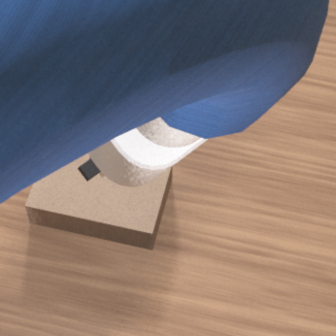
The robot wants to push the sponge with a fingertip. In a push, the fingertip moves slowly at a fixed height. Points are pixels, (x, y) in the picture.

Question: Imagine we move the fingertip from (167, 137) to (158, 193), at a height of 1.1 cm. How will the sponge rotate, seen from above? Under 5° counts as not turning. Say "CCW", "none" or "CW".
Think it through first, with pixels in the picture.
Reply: In the picture, it goes mostly down.
The center of mass is at (100, 192).
The push's line passes right of the center of mass.
Pushing down, right of the center of mass, turns it clockwise.
Answer: CW
